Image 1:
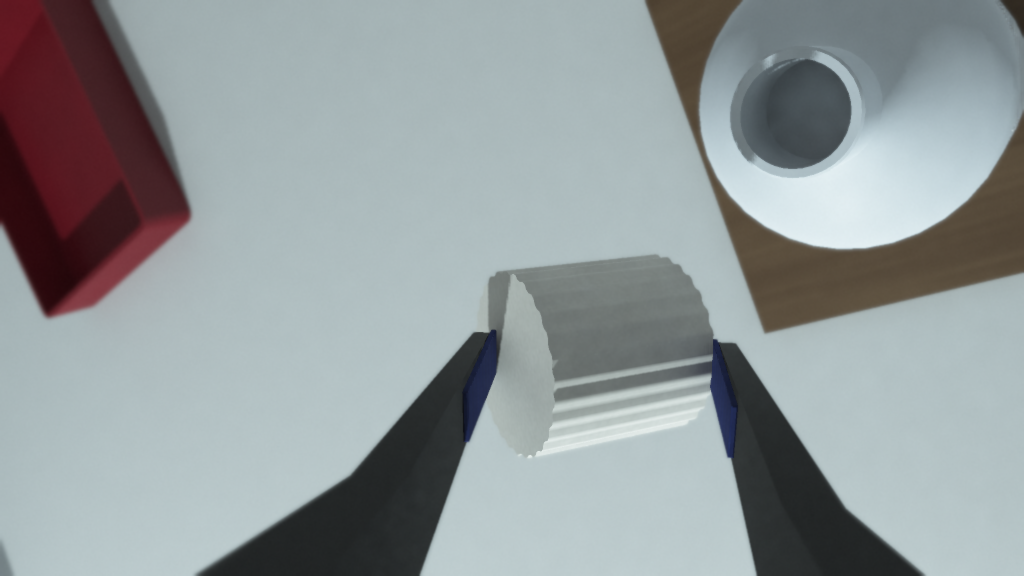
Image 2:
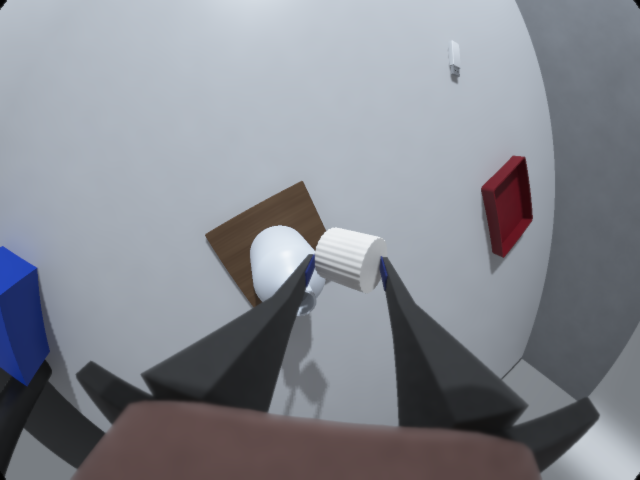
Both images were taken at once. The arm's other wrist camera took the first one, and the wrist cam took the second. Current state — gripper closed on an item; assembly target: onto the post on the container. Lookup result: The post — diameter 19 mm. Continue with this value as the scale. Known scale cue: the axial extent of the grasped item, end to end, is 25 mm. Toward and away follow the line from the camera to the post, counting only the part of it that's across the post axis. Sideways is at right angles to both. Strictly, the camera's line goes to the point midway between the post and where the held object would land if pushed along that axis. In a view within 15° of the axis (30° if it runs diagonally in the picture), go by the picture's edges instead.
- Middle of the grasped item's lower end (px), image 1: x=660, y=340
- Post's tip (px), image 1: x=793, y=114
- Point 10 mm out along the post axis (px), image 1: x=774, y=119
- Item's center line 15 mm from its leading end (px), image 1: x=575, y=353
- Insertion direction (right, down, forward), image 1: [0.55, -0.24, 0.80]
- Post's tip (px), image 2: x=301, y=303
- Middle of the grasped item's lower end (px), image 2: x=331, y=253
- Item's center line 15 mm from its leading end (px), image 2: x=355, y=260
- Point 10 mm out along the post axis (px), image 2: x=305, y=312
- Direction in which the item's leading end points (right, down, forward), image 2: [-0.77, -0.20, 0.61]
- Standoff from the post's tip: 10.8 mm
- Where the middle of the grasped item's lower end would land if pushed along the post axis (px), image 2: x=324, y=246
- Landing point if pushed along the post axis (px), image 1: x=686, y=321
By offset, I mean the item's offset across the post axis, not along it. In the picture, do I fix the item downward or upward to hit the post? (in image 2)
Fix it downward in the picture.
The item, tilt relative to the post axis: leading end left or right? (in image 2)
Left
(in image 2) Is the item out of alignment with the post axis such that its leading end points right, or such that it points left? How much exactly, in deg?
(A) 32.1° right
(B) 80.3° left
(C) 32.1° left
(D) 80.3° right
C
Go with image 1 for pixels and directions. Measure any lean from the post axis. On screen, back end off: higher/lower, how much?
Higher, 18.2°
